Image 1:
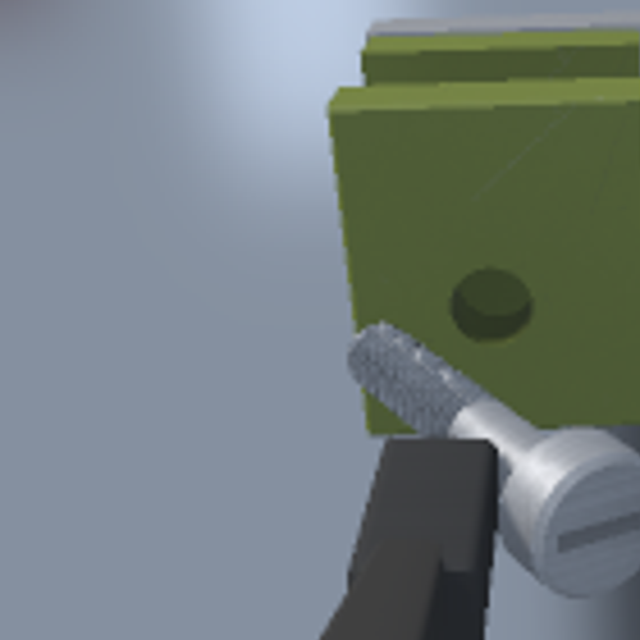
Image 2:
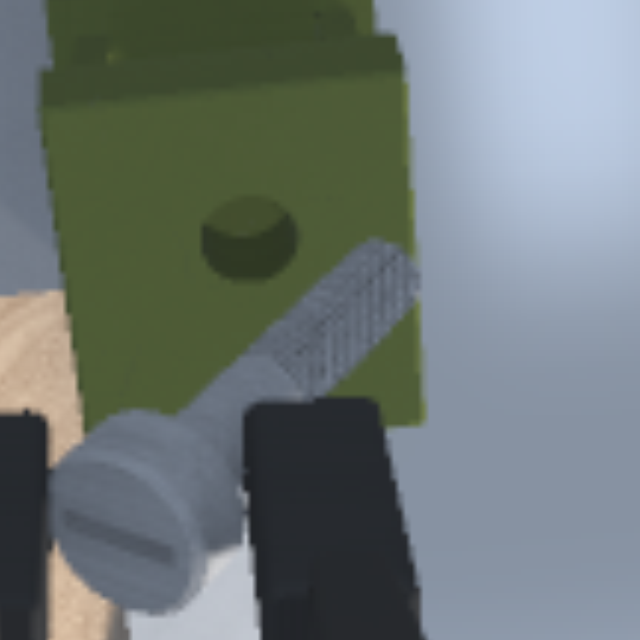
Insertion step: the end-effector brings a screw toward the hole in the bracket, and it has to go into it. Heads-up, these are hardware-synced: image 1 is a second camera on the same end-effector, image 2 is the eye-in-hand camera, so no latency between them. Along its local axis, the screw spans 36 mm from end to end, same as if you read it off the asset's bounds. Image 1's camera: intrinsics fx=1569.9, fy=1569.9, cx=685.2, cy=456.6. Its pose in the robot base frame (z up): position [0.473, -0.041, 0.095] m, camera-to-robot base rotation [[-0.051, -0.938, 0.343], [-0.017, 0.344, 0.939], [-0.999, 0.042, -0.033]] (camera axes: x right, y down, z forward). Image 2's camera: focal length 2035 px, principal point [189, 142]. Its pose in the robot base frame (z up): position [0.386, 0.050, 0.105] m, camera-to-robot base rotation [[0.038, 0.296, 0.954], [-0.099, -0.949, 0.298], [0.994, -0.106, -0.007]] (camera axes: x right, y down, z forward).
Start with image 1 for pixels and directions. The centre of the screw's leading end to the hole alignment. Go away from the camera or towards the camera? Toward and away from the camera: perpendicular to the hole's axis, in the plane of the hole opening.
Towards

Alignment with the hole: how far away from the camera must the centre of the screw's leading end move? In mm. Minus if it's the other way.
-3.5

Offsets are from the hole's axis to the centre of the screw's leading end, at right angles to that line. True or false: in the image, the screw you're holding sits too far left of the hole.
True

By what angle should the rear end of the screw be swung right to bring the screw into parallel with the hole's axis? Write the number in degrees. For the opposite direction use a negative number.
-32.2

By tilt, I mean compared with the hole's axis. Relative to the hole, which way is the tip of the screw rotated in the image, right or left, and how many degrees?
Left, 32.2 degrees

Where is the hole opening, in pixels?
[492, 307]

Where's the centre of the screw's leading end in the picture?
[377, 354]

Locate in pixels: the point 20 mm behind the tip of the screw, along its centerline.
[492, 443]

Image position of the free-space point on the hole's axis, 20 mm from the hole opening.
[476, 397]

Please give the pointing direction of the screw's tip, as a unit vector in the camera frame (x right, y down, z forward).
[-0.59, -0.39, 0.71]

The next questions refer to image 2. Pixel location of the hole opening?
[249, 239]

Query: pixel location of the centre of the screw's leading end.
[386, 275]

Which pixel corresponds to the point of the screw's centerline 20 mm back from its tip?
[250, 408]

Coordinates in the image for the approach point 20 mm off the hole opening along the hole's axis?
[269, 382]

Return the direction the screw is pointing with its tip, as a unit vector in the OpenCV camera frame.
[0.51, -0.38, 0.77]

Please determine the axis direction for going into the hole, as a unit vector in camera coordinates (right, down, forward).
[-0.04, -0.44, 0.90]

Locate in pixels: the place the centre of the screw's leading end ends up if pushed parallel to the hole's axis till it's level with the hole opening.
[371, 219]

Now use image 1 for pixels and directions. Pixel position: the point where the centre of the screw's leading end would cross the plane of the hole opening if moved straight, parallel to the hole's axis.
[389, 317]

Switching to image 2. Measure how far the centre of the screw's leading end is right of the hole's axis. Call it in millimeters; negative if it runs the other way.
9.4

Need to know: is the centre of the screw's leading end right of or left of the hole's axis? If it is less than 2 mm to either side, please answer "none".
Right
